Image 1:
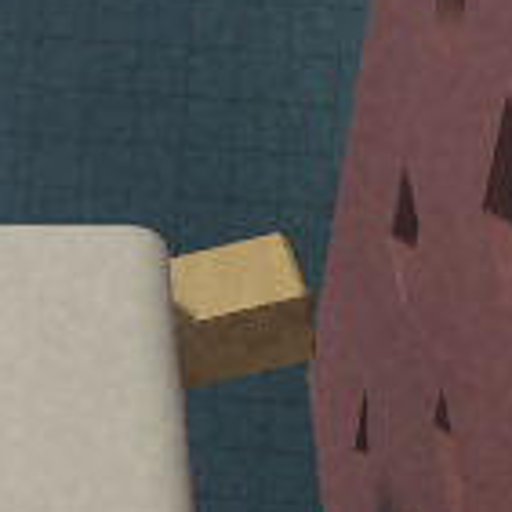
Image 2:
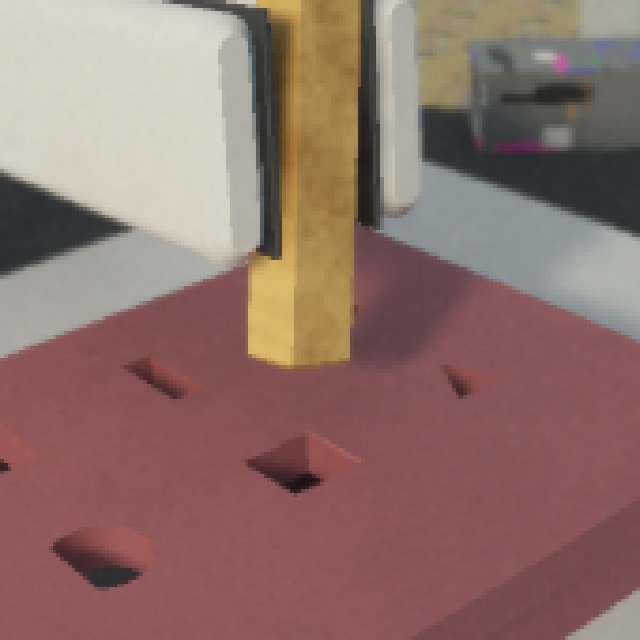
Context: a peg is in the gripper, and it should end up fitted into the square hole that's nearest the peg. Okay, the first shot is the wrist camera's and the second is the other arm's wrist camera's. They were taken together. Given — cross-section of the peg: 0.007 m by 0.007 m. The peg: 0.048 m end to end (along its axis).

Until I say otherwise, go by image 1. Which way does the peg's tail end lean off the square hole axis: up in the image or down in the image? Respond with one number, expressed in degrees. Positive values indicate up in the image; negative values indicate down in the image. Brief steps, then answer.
Tip at (301, 293)
10 mm back along its center line: (179, 323)
If it were straight, that would be at (175, 284)
The difference has a component of 39.1 px down in the image
At about 13.02 px/mm, that's 39.1 / 13.02 = 3.0 mm
Its tail end leans asin(3.0 / 10) = 17° that way, so its tip points up in the image
=> -17
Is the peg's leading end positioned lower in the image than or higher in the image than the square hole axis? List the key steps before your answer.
Tip at (301, 293), square hole at (403, 231)
Gap along the axis ≈ 8.0 mm
Pushed straight in, it lands at (403, 300)
Its miss has a component of 69.2 px down in the image
Scale that way ≈ 12.89 px/mm
Offset = 69.2 / 12.89 = 5.4 mm
=> lower
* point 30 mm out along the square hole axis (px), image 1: (29, 204)
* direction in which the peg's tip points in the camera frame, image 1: [0.97, -0.24, 0.01]
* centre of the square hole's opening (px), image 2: (301, 460)
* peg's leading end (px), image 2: (298, 361)
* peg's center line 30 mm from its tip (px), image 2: (306, 49)
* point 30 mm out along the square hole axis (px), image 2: (284, 168)
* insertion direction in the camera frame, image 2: [0.10, 0.88, 0.47]
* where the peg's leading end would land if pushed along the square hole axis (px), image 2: (302, 432)
